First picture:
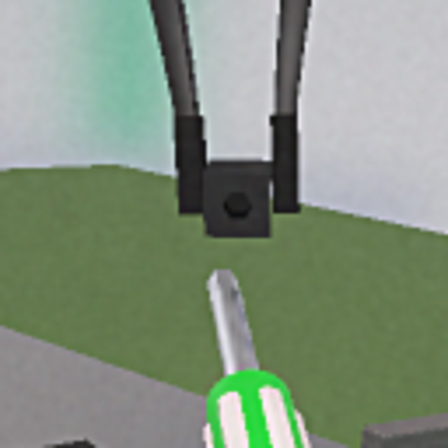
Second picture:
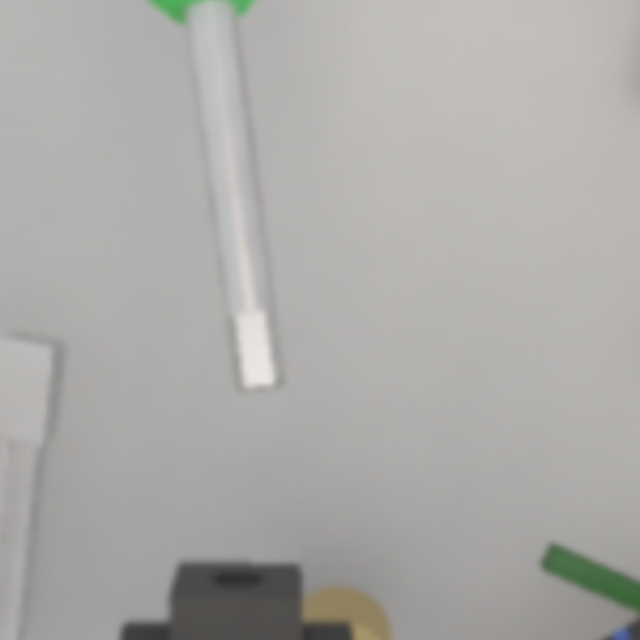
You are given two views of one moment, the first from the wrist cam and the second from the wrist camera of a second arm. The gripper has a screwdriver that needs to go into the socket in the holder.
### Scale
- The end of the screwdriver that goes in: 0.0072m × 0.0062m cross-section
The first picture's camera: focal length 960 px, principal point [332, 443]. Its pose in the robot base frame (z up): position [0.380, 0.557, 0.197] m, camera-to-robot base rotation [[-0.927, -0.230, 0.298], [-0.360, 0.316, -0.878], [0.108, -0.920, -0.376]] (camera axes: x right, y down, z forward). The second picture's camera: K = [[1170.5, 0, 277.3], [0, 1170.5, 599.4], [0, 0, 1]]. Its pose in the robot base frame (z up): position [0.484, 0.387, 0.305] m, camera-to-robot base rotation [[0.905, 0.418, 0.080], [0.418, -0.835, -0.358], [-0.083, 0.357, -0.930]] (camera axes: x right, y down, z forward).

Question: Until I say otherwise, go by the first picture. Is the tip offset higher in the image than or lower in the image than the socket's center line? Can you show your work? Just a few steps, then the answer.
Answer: Tip at [222, 281], socket at [237, 206]
Gap along the axis ≈ 23.5 mm
Pushed straight in, it lands at [227, 256]
Its miss has a component of 50.3 px down in the image
Scale that way ≈ 3.86 px/mm
Offset = 50.3 / 3.86 = 13.0 mm
Final answer: lower
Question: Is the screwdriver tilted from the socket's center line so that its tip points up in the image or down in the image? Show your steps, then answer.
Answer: Tip at [222, 281]
50 mm back along its center line: [246, 397]
If it were straight, that would be at [208, 351]
The difference has a component of 48.9 px down in the image
At about 4.79 px/mm, that's 48.9 / 4.79 = 10.2 mm
Its tail end leans asin(10.2 / 50) = 12° that way, so its tip points up in the image
Final answer: up
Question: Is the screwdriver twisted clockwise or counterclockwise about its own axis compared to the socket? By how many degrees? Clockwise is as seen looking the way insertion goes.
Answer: Can't tell exactly from this view: somewhere between 8° clockwise and 21° counterclockwise. I'd look again from closer, or from another side.
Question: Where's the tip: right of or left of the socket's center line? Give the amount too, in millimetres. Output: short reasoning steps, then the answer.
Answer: Tip at [222, 281], socket at [237, 206]
Gap along the axis ≈ 23.5 mm
Pushed straight in, it lands at [227, 256]
Its miss has a component of 12.4 px left
Scale that way ≈ 3.88 px/mm
Offset = 12.4 / 3.88 = 3.2 mm
Final answer: left, 3.2 mm
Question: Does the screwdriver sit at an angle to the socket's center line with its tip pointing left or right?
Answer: left
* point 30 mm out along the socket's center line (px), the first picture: [232, 232]
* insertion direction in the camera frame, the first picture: [-0.05, -0.43, 0.90]
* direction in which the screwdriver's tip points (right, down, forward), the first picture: [-0.19, -0.59, 0.78]
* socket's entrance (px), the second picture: [237, 579]
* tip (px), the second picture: [261, 388]
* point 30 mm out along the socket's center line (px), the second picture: [237, 352]
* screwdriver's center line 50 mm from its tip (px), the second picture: [210, 12]
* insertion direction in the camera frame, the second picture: [-0.01, 0.95, 0.32]
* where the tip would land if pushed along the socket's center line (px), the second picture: [260, 552]
